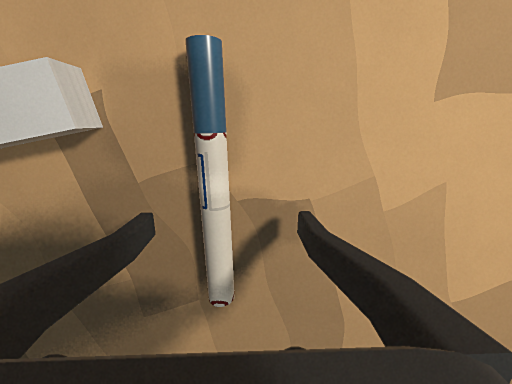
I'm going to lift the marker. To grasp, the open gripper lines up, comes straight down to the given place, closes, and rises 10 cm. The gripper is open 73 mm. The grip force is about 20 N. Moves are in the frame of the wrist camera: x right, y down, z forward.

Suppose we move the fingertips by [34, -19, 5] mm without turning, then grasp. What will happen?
A finger hits the marker on the way in.

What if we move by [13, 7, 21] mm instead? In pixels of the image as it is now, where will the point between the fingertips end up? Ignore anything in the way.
[253, 229]

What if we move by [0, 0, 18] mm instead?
[230, 219]

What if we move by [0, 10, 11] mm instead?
[229, 238]

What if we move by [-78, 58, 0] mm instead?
[74, 336]

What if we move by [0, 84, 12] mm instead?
[229, 370]
